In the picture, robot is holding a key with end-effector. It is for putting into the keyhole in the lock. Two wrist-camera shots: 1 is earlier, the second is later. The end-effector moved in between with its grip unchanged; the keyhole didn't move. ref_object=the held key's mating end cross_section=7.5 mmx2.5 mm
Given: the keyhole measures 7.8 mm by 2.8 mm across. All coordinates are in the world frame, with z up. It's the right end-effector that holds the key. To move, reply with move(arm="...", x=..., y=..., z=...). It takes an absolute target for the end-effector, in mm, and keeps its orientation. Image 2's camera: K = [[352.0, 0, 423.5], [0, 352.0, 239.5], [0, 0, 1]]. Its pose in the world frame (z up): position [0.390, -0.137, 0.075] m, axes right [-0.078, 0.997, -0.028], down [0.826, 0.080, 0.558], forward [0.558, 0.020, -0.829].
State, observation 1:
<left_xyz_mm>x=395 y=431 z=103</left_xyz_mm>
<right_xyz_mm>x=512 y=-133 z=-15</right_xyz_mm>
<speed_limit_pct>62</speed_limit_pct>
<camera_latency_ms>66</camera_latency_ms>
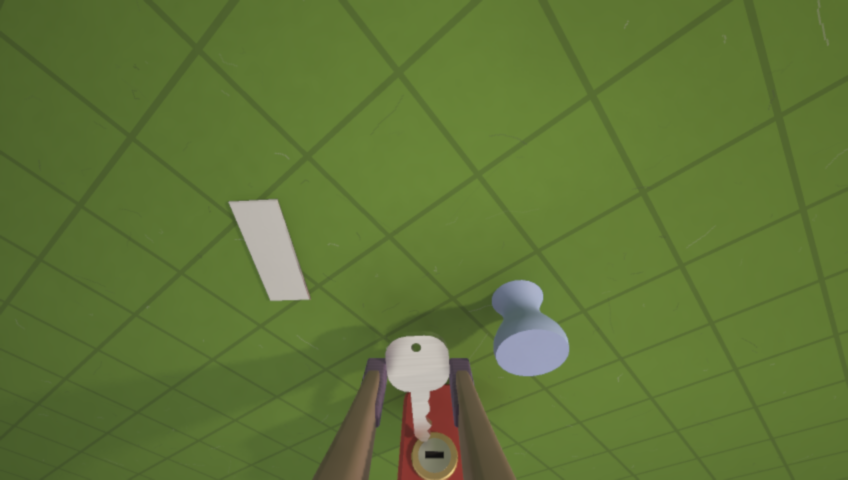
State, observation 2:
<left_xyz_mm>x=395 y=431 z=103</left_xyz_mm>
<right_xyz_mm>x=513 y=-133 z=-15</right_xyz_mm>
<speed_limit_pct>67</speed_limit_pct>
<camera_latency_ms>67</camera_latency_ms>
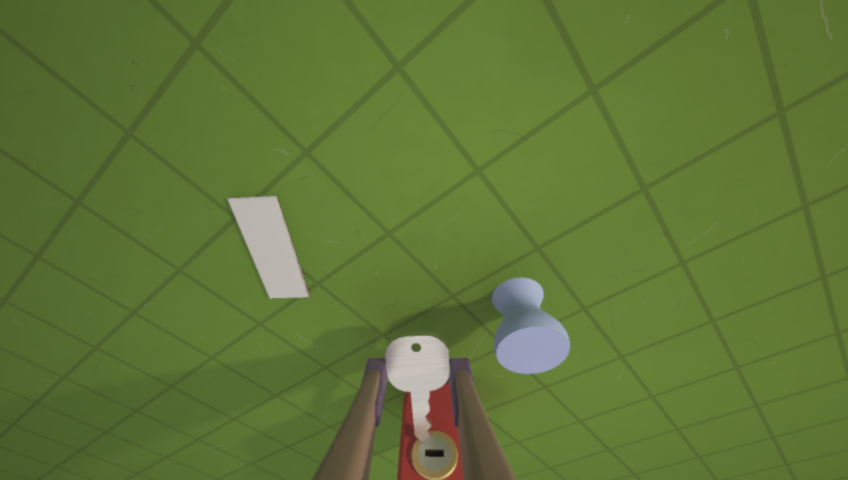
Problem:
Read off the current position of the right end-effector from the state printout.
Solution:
x=513 y=-133 z=-15

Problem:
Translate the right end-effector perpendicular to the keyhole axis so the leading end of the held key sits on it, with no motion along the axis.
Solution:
move(arm="right", x=513, y=-129, z=-10)

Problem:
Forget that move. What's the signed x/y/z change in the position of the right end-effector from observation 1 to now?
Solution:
x=1 y=0 z=0
